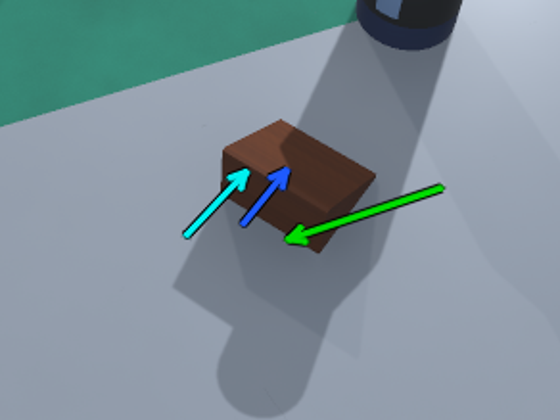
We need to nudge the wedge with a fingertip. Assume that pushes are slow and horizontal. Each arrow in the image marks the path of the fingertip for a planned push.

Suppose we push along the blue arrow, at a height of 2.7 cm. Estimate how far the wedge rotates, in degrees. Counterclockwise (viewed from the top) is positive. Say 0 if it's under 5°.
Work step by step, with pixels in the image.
The push goes from (243, 223) to (286, 170).
In the image, it goes mostly up.
The center of mass is at (292, 181). Projected to the push's height, it's at (295, 158).
The push's line passes through the center of mass.
Pushing up, through the center of mass, slides it with almost no turn.
Answer: 0
